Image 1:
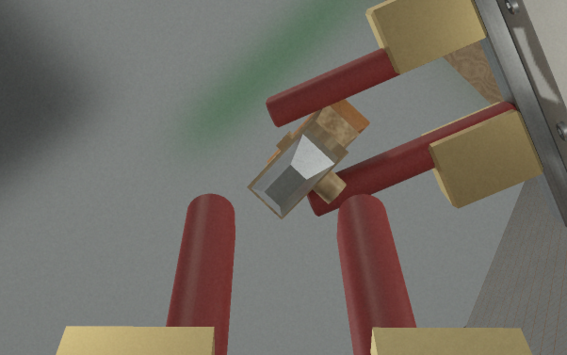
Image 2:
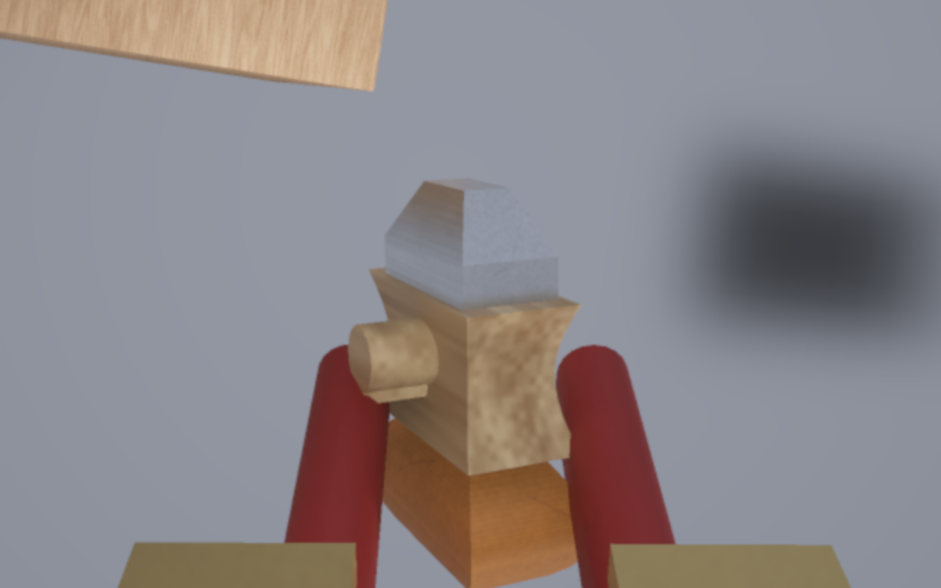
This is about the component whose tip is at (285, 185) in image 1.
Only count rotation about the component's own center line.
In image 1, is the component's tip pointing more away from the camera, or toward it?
toward
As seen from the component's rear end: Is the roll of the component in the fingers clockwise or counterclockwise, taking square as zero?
clockwise
